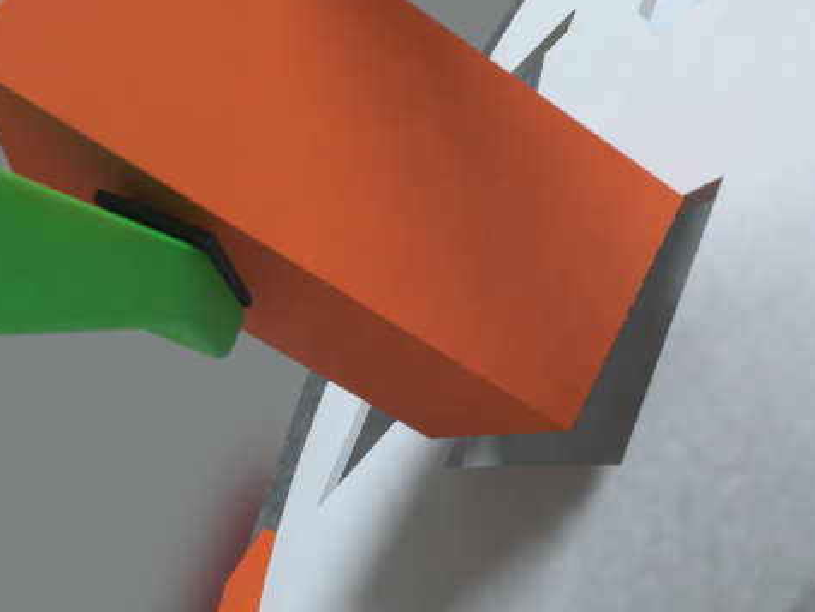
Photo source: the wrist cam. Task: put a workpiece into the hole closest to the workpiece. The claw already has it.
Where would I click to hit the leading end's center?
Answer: [536, 338]

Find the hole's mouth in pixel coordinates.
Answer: [559, 347]

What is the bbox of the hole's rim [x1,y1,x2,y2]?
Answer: [444, 175, 724, 467]

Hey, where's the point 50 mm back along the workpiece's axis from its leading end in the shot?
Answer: [276, 174]

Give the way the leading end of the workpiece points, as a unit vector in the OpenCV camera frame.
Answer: [0.84, 0.49, 0.22]

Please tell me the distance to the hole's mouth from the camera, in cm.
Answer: 15.6 cm

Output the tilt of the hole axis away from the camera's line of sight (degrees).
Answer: 68°

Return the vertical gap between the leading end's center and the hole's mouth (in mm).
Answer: 6 mm

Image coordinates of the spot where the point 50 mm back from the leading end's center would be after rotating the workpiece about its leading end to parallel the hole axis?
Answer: [265, 196]

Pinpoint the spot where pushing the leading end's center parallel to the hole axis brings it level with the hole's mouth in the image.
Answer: [568, 355]

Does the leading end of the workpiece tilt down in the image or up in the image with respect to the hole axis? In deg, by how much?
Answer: down, 4°

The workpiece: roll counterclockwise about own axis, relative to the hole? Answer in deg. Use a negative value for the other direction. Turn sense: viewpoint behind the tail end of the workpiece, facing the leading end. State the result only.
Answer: -1

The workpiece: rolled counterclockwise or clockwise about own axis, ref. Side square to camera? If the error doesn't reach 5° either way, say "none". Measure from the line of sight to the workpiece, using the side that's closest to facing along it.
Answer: counterclockwise

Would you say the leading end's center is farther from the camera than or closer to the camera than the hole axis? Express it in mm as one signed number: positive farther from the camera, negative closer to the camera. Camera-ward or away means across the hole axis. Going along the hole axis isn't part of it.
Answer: -5

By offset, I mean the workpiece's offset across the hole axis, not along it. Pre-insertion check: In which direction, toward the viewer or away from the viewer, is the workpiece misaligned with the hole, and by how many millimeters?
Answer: Toward the viewer, 5 mm

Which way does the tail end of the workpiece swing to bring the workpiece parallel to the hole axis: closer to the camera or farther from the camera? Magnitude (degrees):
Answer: closer, 2°

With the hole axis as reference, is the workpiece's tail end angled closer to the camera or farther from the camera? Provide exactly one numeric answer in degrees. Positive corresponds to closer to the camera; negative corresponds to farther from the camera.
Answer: -2
